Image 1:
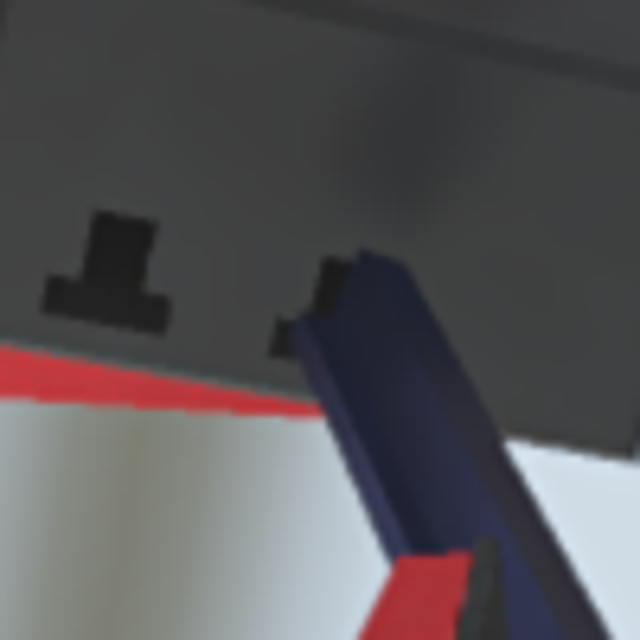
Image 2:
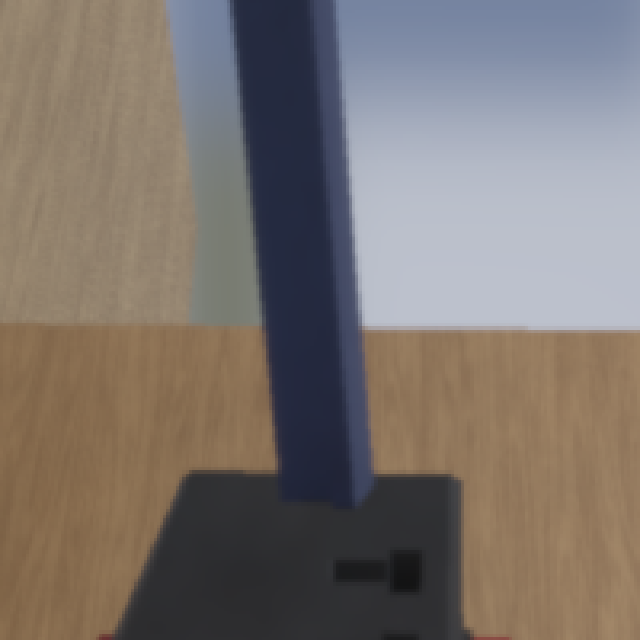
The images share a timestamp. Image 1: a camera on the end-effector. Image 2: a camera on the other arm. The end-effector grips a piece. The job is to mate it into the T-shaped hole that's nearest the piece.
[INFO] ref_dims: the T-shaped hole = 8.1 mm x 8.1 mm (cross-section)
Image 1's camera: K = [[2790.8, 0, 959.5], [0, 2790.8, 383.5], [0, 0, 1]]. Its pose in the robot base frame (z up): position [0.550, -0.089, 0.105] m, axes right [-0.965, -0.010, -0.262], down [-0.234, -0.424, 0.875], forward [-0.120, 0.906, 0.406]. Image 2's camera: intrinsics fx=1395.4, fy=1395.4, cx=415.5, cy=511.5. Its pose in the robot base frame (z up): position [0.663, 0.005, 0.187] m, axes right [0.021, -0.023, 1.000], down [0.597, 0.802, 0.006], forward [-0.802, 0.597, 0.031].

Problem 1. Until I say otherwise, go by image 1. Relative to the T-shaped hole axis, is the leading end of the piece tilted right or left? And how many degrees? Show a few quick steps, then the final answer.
Leading end at [360, 302]
30 mm back along its center line: [464, 509]
If it were straight, that would be at [371, 535]
The difference has a component of 94.4 px right
At about 18.6 px/mm, that's 94.4 / 18.6 = 5.1 mm
Its rear end leans asin(5.1 / 30) = 10° that way, so its leading end points left
Answer: Left, 10 degrees

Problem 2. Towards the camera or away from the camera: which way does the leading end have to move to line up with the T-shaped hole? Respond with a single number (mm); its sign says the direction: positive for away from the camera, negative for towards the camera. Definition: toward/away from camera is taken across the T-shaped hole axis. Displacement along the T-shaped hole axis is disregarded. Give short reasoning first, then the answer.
Image 1: leading end at [360, 302], T-shaped hole at [340, 315]
Image 2: leading end at [325, 497], T-shaped hole at [376, 571]
Let g be the gap along the axis, d the offset away from image 1's camera, and s the offset to the right in image 1
s ≈ 1.3 mm
In image 1 it looks -0.8 mm out along the axis: 0.43 g + 0.9 d - 0.01 s = -0.8
In image 2 it looks 6.3 mm out along the axis: 0.89 g + 0.09 d + 0.45 s = 6.3
Solving: g = 6.8 mm, d = -4.1 mm
Answer: 4.1

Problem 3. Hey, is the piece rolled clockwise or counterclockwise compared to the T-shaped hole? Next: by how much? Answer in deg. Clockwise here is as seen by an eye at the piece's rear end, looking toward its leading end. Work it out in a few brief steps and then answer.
Across its leading end, its midline runs from [339, 351] to [382, 254]
Matched to the T-shaped hole, that would run from [348, 353] to [372, 251]
So it's rolled about 10° clockwise
Answer: Clockwise, 10 degrees

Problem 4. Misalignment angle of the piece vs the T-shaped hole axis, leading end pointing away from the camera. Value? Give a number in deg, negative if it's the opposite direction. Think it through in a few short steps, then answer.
Leading end at [360, 302]
30 mm back along its center line: [464, 509]
If it were straight, that would be at [371, 535]
The difference has a component of 17.6 px towards the camera
At about 15.91 px/mm, that's 17.6 / 15.91 = 1.1 mm
Its rear end leans asin(1.1 / 30) = 2° that way, so its leading end points away from the camera
Answer: 2

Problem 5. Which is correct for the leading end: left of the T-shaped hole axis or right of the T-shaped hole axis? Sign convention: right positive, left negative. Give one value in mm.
1.3
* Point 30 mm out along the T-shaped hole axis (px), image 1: [347, 538]
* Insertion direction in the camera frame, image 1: [-0.21, -0.45, 0.87]
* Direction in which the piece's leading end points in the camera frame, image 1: [-0.37, -0.40, 0.84]
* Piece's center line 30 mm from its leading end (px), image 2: [292, 136]
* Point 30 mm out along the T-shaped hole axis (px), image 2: [372, 231]
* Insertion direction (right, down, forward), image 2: [0.00, 0.90, 0.43]
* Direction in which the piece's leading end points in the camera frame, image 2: [0.07, 0.96, 0.28]
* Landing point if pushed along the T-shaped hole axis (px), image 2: [327, 569]
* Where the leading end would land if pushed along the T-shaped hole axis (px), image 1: [358, 258]

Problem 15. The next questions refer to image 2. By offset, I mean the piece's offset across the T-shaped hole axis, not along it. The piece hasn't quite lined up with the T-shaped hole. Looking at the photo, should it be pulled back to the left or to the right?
It should be pulled back to the right.

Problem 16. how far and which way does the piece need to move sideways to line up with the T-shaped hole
4.3 mm right
